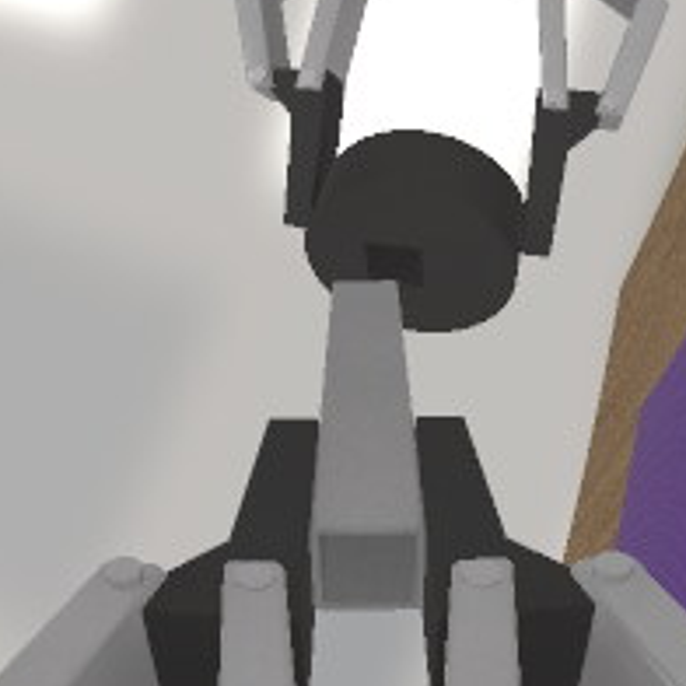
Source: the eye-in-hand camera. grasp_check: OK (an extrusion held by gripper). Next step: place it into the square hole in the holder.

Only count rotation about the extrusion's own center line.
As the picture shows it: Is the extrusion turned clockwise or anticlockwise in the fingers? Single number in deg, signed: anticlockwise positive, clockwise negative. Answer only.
0
